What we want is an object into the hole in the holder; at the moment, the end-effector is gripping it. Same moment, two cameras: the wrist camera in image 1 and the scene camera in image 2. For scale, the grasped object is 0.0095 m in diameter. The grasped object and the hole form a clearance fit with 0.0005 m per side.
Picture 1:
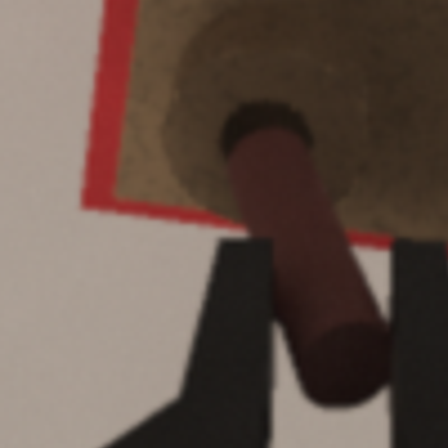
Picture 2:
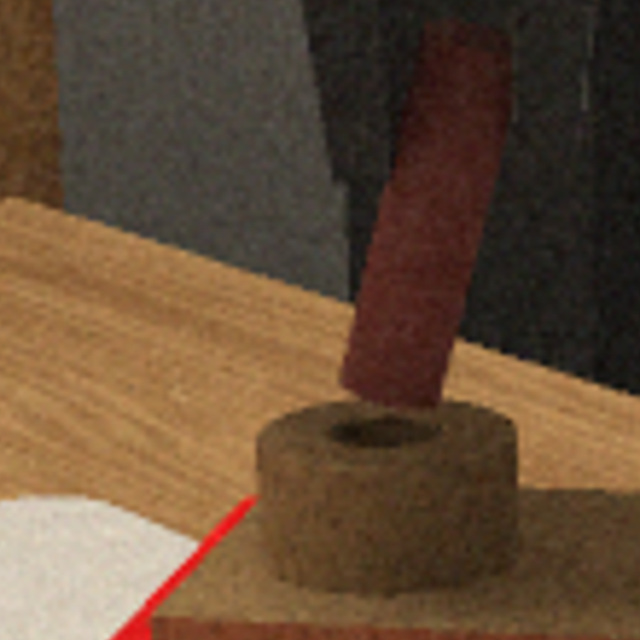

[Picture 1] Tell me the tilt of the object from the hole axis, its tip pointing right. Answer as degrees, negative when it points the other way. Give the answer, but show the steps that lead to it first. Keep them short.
Tip at [268, 165]
30 mm back along its center line: [339, 342]
If it were straight, that would be at [253, 348]
The difference has a component of 84.9 px right
At about 10.94 px/mm, that's 84.9 / 10.94 = 7.8 mm
Its tail end leans asin(7.8 / 30) = 15° that way, so its tip points left
Answer: -15
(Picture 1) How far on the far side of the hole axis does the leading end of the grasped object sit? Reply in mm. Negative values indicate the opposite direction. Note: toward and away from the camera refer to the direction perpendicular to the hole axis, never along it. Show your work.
Picture 1: tip at [268, 165], hole at [266, 141]
Picture 2: tip at [389, 391], hole at [386, 430]
Let g be the gap along the axis, d the offset away from picture 1's camera, and s the offset to the right in picture 1
s ≈ 0.5 mm
In picture 1 it looks 2.6 mm out along the axis: 0.52 g + 0.85 d = 2.6
In picture 2 it looks 3.5 mm out along the axis: 0.96 g - 0.27 d - 0.05 s = 3.5
Solving: g = 3.9 mm, d = 0.7 mm
Answer: 0.7
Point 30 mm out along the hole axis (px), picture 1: [251, 313]
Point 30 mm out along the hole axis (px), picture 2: [377, 102]
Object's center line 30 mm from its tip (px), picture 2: [467, 71]
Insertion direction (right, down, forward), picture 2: [0.04, 0.90, 0.44]
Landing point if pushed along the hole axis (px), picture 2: [390, 433]
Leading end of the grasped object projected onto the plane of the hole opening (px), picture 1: [269, 146]
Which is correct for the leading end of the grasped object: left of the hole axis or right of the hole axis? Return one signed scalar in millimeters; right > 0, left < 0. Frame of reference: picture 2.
0.3
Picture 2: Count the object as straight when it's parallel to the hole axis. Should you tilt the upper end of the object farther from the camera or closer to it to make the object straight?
farther
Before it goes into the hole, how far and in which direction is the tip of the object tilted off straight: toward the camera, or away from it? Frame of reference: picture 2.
2° away from the camera
